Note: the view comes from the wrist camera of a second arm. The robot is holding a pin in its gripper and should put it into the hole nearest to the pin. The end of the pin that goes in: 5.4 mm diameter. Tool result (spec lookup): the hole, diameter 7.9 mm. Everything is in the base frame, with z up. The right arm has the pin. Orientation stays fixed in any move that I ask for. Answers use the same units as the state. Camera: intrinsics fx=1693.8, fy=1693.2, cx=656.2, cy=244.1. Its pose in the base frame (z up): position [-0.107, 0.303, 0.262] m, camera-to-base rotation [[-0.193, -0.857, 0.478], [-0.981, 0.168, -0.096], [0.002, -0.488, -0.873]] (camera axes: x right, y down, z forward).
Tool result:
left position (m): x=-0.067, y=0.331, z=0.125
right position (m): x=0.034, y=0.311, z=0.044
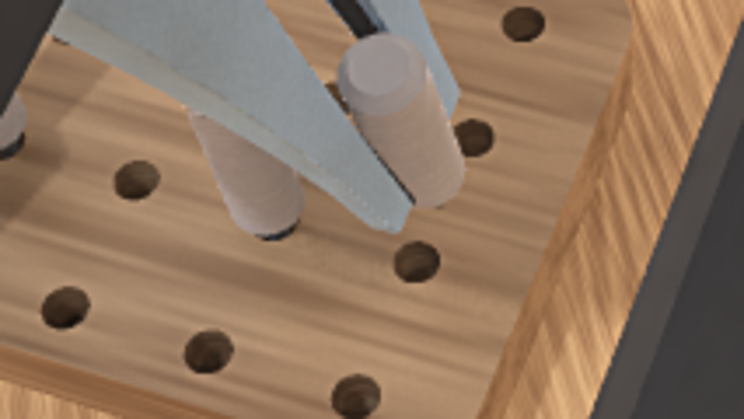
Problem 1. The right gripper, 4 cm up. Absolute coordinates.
x=0.034, y=0.311, z=0.084
